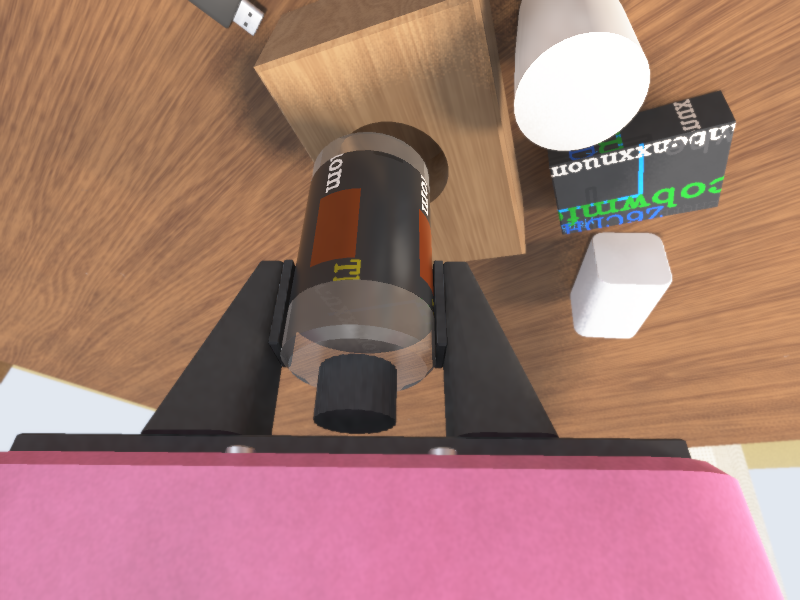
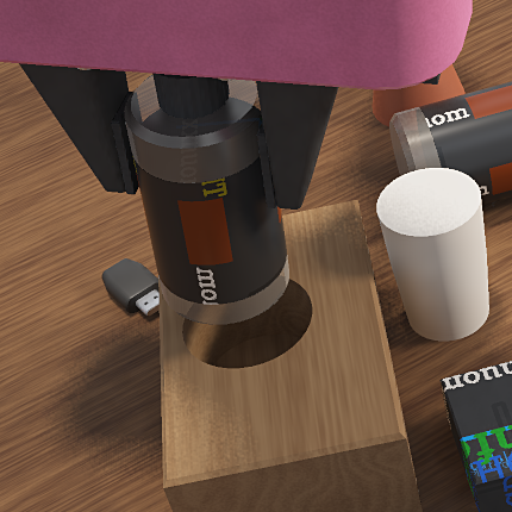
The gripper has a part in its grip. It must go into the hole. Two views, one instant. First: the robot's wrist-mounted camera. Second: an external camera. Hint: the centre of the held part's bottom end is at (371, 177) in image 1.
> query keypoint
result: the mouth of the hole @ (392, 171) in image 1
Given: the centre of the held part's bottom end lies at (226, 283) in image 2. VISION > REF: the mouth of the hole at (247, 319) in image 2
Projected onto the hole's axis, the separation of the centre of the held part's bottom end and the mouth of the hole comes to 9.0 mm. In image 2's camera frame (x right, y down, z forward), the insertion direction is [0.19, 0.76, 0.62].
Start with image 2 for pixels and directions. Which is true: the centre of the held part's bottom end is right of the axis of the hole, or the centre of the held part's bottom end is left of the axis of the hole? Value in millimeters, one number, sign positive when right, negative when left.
-2.6
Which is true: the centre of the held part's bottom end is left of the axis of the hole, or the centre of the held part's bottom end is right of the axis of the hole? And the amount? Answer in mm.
2.6 mm left
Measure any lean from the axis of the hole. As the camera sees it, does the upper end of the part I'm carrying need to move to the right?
No
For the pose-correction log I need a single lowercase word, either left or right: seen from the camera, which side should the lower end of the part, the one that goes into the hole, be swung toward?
right
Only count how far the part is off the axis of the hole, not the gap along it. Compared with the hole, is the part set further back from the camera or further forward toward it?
Further back
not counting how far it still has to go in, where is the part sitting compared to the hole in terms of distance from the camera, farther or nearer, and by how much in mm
farther, 6.7 mm
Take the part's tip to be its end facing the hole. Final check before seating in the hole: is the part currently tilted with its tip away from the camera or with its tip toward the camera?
It is tilted with its tip 3° away from the camera.
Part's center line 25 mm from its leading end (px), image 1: (367, 239)
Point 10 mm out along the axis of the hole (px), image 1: (388, 192)
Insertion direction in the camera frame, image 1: [0.11, -0.84, 0.53]
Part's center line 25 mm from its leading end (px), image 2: (214, 215)
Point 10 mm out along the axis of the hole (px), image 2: (239, 293)
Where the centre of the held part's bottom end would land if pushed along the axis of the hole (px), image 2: (233, 306)
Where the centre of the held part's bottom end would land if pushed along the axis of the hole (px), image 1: (375, 158)
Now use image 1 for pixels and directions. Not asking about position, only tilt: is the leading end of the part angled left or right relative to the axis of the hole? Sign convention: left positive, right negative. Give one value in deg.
6
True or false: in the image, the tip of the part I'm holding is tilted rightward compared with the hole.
False
